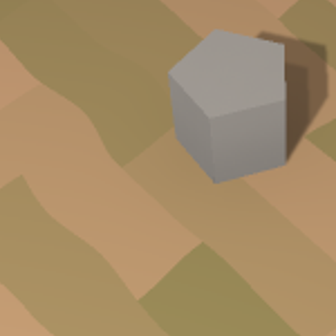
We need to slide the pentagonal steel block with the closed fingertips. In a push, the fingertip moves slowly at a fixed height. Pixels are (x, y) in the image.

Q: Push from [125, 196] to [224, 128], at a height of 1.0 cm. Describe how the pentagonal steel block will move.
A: It slides along with almost no turn.
